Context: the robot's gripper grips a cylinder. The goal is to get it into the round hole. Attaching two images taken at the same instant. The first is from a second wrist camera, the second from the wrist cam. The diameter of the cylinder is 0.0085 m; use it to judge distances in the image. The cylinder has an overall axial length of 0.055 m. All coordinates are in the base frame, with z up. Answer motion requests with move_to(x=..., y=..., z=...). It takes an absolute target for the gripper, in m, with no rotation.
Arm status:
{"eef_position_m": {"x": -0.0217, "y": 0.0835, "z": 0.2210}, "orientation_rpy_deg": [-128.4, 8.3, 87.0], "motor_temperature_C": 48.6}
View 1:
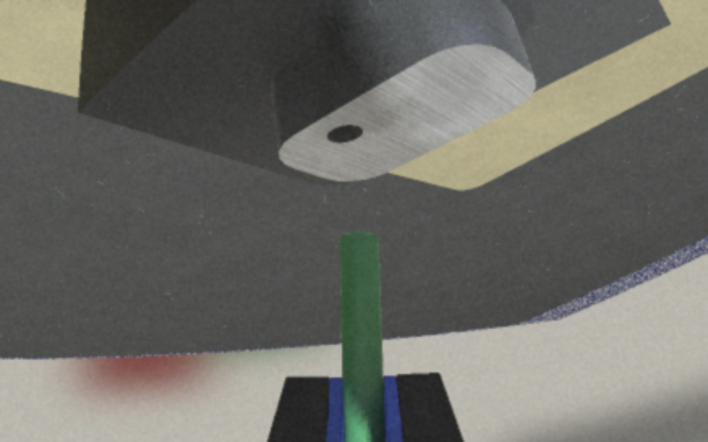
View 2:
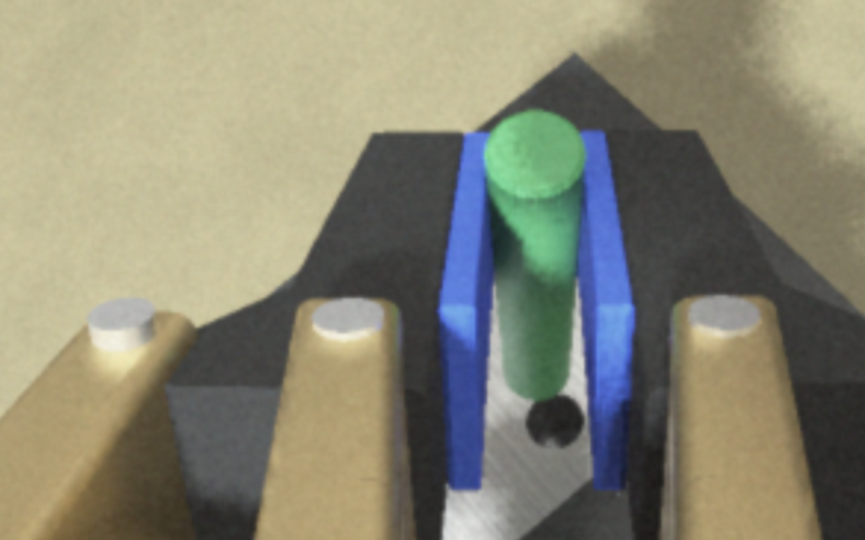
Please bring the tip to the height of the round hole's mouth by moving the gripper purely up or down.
move_to(x=-0.0217, y=0.0835, z=0.1944)

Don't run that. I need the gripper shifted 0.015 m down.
move_to(x=-0.0217, y=0.0835, z=0.2060)
